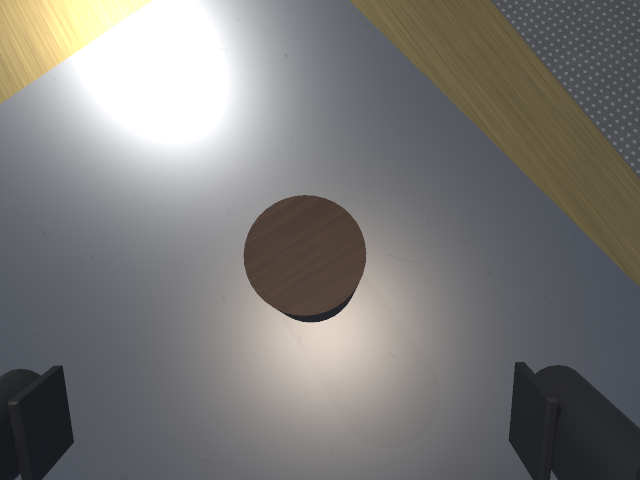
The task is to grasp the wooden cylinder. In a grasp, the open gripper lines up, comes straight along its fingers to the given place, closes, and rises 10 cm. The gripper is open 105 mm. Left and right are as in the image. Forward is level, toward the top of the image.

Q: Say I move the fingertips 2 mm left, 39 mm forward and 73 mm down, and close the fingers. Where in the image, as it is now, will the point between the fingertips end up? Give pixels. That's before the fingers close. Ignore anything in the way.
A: [301, 280]

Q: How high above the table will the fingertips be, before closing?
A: 28 mm

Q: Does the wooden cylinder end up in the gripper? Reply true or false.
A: true

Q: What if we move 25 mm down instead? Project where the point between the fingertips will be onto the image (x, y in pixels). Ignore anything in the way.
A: [295, 391]
